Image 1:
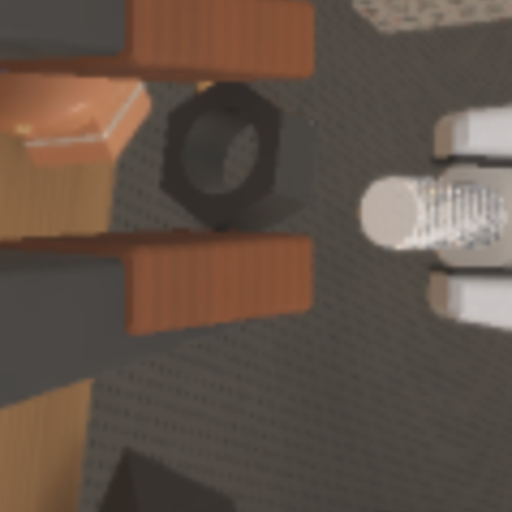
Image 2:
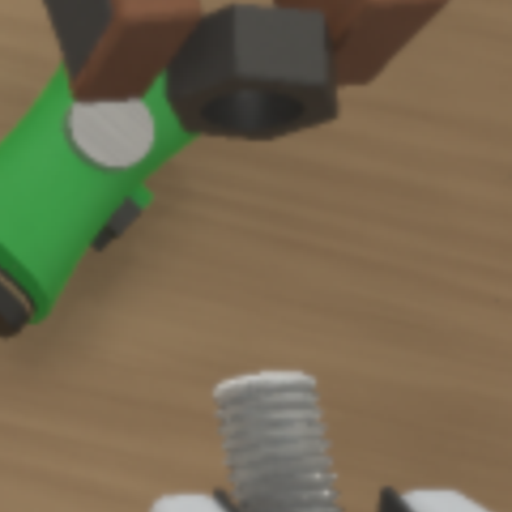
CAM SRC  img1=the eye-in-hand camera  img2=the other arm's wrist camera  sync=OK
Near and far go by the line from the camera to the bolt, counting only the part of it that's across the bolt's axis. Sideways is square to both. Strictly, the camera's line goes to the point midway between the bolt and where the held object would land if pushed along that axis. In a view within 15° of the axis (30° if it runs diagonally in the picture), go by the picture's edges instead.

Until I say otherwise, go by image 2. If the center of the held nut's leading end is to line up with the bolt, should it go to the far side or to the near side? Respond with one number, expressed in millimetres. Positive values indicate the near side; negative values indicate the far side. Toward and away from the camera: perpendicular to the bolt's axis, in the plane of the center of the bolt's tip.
2

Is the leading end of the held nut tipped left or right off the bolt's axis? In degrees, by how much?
Left, 8°

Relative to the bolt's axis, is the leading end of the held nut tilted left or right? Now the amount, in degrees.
Left, 8°

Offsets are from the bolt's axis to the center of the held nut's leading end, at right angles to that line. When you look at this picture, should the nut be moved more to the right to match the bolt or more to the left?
left

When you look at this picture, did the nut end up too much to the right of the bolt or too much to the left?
right
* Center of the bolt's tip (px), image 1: [389, 212]
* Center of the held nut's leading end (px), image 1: [259, 164]
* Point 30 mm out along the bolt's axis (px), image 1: [224, 204]
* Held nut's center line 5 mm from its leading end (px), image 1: [230, 154]
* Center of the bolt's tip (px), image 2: [262, 385]
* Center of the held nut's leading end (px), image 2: [252, 110]
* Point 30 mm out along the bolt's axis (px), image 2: [195, 51]
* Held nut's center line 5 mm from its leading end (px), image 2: [249, 58]
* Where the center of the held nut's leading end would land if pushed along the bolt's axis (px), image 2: [310, 385]
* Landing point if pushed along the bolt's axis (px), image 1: [388, 175]
